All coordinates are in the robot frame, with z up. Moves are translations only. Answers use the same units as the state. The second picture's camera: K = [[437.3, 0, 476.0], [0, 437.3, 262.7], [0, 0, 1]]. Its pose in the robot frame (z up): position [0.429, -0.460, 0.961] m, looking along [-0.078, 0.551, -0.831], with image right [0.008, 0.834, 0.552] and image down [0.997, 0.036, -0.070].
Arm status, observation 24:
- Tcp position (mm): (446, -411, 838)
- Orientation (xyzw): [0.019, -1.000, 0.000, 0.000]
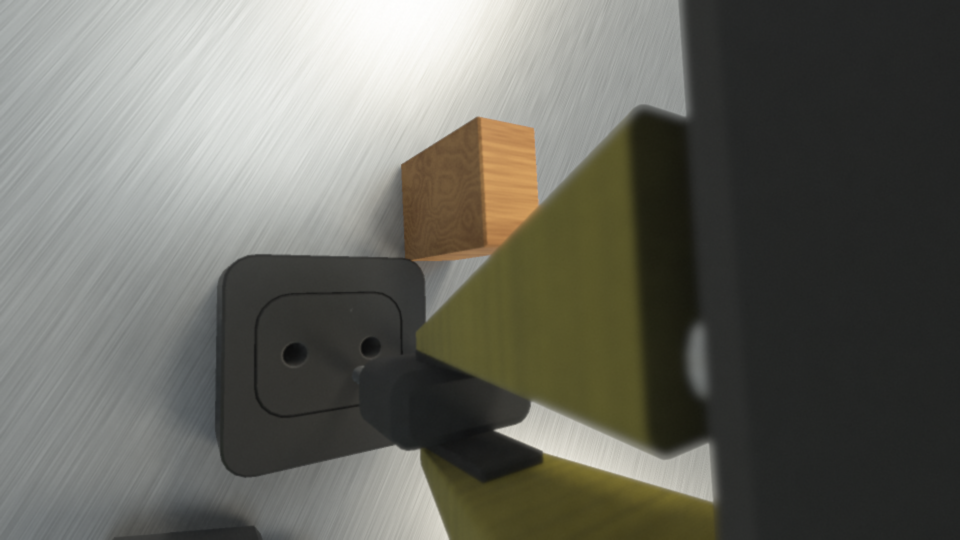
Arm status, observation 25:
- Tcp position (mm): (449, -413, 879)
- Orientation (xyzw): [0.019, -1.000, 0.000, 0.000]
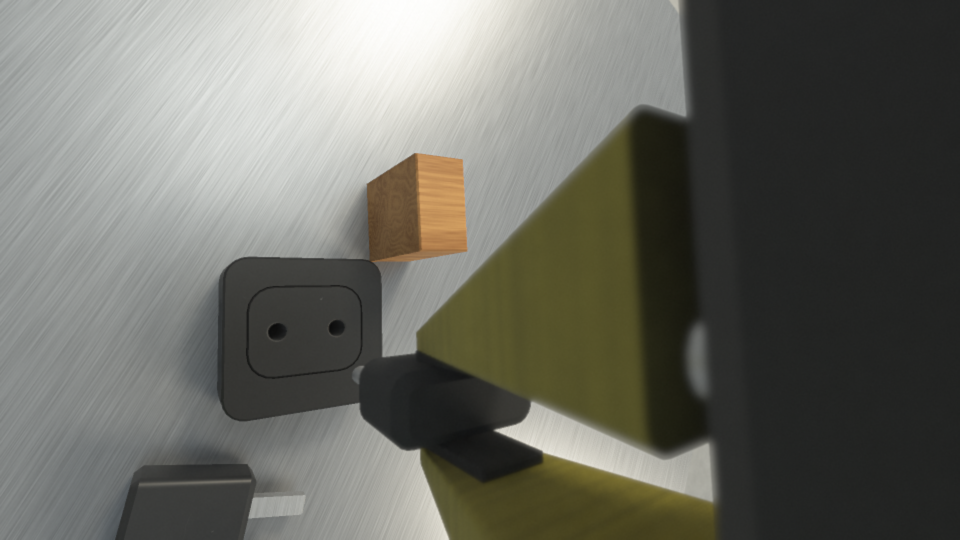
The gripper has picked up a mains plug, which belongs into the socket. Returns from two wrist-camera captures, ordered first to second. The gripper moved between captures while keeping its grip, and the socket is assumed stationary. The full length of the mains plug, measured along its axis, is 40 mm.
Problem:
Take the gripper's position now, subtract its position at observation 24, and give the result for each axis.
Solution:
(3, -2, 41)
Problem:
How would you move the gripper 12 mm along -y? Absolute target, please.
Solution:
(449, -425, 879)
